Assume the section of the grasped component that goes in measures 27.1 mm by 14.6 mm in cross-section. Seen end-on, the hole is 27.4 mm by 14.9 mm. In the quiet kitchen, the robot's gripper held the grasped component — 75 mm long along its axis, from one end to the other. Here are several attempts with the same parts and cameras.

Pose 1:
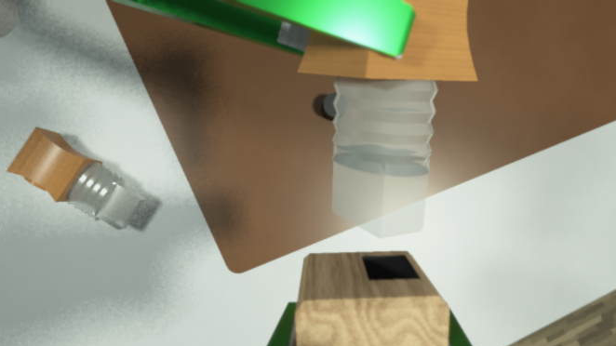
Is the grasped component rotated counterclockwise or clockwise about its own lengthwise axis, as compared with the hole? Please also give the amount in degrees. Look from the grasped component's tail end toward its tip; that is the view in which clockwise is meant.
counterclockwise, 28°
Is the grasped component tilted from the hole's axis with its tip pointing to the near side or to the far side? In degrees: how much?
far side, 7°
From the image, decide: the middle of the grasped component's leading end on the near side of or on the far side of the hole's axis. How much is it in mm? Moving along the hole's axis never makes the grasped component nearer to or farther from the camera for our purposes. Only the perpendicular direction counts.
near side, 0.7 mm
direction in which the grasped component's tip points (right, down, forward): [-0.04, 0.92, 0.40]

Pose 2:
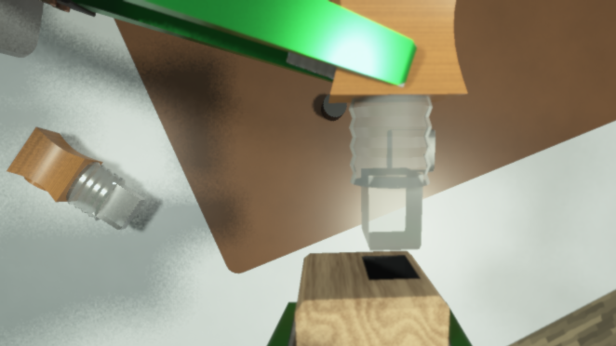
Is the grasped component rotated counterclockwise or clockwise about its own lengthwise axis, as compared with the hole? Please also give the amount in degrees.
0°
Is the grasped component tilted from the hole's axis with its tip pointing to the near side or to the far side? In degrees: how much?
0°
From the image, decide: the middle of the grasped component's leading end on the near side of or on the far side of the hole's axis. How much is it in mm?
0.0 mm
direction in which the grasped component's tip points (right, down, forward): [0.01, 0.96, 0.28]

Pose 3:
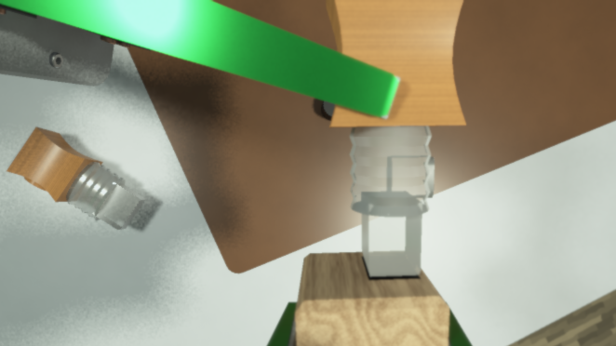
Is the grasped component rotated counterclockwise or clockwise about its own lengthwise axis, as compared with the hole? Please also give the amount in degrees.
0°
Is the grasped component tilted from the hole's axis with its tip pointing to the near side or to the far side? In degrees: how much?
0°
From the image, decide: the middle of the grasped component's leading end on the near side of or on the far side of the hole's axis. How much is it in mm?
near side, 0.1 mm
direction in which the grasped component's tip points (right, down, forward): [0.01, 0.96, 0.28]

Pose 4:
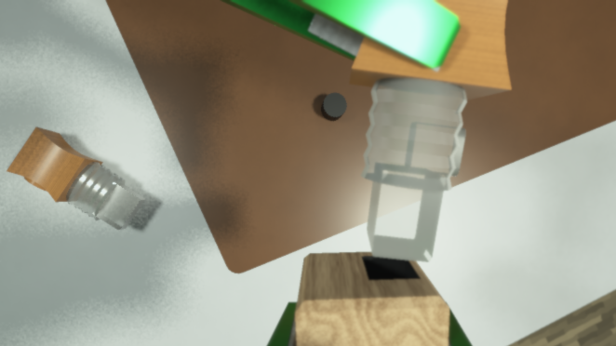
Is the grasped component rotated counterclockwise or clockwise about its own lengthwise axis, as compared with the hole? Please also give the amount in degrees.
clockwise, 2°
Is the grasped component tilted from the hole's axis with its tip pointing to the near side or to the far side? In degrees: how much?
near side, 1°
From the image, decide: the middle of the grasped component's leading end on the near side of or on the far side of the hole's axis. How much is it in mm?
near side, 17.3 mm
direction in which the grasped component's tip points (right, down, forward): [-0.12, 0.95, 0.27]

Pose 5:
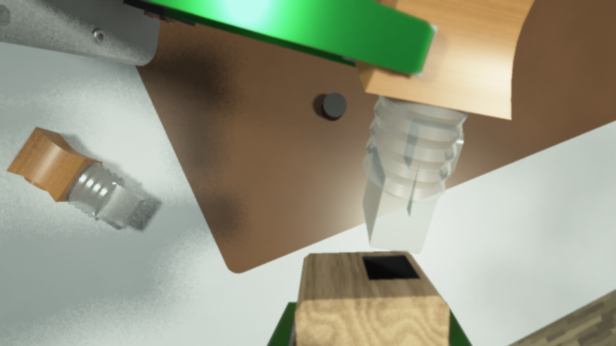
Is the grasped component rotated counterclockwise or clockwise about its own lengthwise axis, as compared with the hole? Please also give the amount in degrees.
counterclockwise, 1°
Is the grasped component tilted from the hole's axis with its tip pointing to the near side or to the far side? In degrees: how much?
far side, 15°
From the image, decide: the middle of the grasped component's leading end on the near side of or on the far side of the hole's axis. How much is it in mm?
near side, 2.2 mm
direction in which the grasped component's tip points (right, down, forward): [-0.19, 0.83, 0.52]

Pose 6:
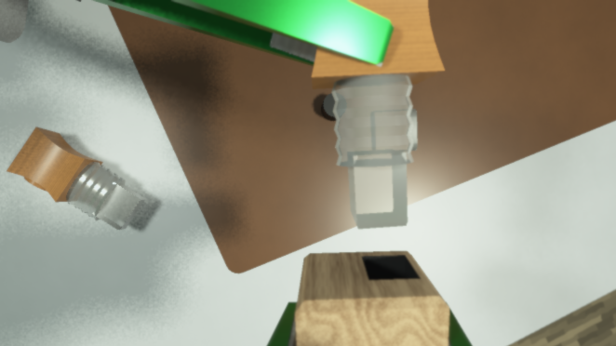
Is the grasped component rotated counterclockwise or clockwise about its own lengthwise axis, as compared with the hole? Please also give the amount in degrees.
counterclockwise, 1°
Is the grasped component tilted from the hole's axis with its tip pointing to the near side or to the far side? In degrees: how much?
0°
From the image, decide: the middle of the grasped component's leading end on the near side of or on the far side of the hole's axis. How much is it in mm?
far side, 5.2 mm
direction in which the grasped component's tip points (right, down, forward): [0.05, 0.96, 0.28]

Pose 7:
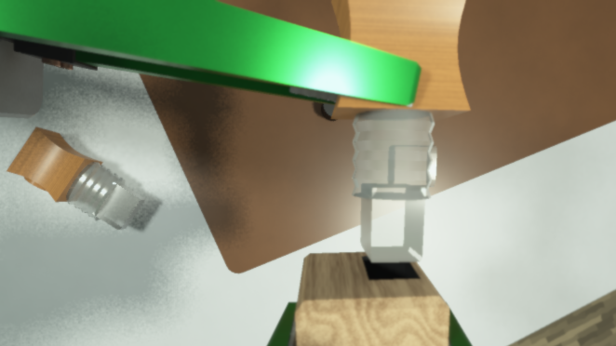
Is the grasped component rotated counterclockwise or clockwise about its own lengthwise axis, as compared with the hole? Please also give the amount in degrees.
counterclockwise, 2°
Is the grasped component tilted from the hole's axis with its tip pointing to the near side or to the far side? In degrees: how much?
near side, 4°
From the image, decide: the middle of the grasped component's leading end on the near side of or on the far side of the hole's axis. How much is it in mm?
0.0 mm
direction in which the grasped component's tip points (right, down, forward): [-0.01, 0.98, 0.22]

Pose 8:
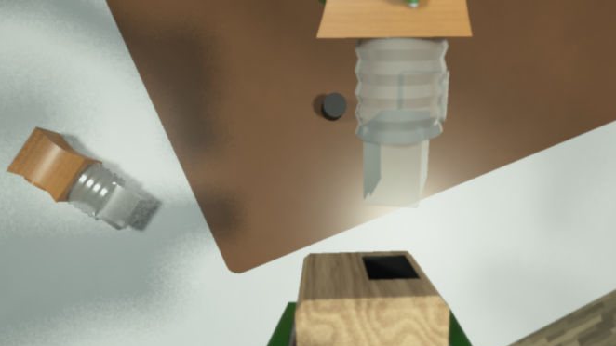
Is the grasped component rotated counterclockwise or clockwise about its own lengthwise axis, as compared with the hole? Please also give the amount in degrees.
clockwise, 16°
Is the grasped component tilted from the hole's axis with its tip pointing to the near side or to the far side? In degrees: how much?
far side, 11°
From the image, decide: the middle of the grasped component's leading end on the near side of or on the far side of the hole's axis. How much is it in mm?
near side, 3.4 mm
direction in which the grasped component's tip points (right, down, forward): [0.01, 0.89, 0.45]
